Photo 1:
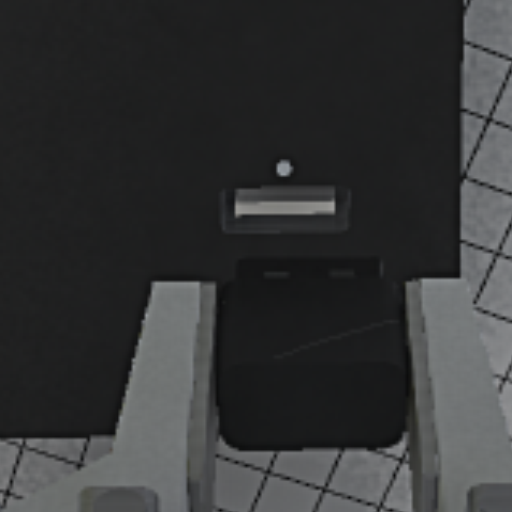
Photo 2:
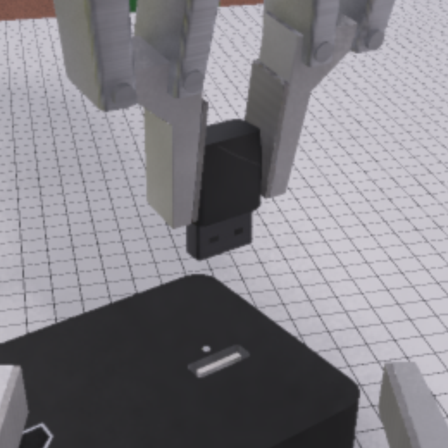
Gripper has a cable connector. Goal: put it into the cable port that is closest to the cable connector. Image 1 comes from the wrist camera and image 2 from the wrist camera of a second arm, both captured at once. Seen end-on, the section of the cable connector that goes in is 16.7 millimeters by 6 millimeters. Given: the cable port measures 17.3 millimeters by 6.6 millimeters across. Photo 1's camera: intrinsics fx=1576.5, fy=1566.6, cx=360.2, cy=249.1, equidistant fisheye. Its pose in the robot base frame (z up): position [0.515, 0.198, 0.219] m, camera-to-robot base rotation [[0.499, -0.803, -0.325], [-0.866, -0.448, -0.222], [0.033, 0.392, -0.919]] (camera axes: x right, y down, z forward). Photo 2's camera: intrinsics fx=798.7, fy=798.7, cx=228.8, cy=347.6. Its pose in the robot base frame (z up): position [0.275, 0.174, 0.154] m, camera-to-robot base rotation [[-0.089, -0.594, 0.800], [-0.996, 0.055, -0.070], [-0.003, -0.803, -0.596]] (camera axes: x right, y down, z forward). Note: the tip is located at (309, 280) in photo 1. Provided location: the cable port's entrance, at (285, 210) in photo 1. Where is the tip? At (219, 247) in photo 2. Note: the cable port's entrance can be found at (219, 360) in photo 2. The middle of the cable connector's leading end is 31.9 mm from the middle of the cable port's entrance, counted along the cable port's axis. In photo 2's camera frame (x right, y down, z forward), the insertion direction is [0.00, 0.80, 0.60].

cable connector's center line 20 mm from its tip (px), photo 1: (311, 359)
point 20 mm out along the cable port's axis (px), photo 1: (283, 270)
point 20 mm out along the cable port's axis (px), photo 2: (218, 298)
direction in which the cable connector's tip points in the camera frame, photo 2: [0.00, 0.81, 0.59]
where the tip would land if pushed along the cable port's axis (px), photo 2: (220, 349)
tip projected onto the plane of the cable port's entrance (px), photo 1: (308, 182)

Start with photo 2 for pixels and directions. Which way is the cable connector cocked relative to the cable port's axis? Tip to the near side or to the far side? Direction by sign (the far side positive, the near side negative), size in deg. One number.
0

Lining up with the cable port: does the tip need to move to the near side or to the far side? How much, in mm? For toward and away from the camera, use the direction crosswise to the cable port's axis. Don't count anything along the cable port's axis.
5 mm to the near side

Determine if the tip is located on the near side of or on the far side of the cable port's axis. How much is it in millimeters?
5 mm to the far side

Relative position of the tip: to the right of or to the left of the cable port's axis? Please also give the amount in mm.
0 mm

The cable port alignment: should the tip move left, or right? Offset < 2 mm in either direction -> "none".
none

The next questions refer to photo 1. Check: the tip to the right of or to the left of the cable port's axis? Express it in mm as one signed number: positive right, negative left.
+3
